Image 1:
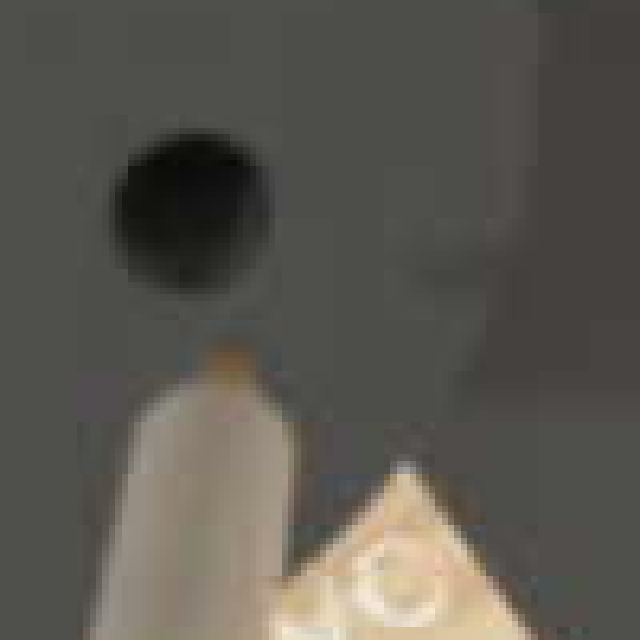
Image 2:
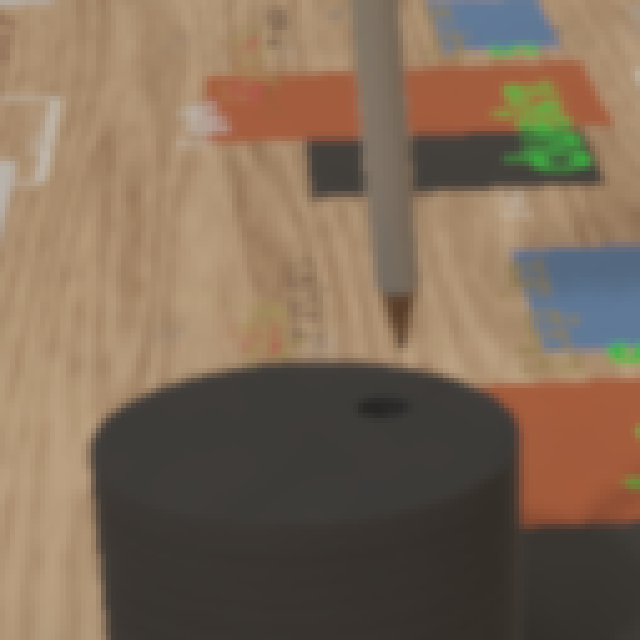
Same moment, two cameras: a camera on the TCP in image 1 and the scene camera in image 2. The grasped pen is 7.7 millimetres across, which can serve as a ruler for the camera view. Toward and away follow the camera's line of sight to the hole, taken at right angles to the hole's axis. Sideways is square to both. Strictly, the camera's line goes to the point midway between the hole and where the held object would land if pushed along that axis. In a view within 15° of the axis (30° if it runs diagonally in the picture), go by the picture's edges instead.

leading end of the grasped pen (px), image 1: (230, 348)
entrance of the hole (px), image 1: (193, 216)
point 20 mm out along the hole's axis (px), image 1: (238, 341)
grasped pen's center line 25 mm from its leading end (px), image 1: (193, 572)
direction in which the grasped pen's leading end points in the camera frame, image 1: [0.17, -0.54, 0.82]
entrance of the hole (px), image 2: (382, 406)
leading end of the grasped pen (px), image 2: (402, 350)
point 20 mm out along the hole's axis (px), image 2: (378, 293)
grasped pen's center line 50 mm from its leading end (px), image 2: (380, 73)
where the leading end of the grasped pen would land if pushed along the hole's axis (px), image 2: (404, 408)
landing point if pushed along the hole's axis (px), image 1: (207, 283)

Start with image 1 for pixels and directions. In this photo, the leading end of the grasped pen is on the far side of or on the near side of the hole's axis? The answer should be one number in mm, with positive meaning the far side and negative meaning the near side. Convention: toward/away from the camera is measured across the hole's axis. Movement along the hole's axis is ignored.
4
